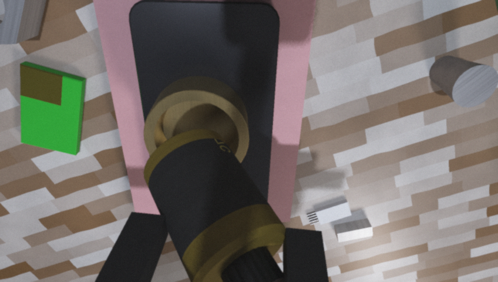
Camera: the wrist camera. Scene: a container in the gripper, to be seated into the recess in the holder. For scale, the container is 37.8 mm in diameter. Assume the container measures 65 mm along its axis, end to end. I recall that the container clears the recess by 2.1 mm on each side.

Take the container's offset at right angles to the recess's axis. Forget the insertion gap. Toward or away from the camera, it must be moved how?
Away from the camera

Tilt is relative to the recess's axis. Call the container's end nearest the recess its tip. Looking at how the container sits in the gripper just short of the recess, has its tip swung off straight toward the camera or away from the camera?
Its tip has swung 11.2° toward the camera.

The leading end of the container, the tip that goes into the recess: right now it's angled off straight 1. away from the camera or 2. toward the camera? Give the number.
2

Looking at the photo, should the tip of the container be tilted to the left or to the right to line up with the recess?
To the right.

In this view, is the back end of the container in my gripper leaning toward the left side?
No

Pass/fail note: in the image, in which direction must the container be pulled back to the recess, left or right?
Right

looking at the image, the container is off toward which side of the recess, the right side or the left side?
the left side

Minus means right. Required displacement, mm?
-3.5 mm
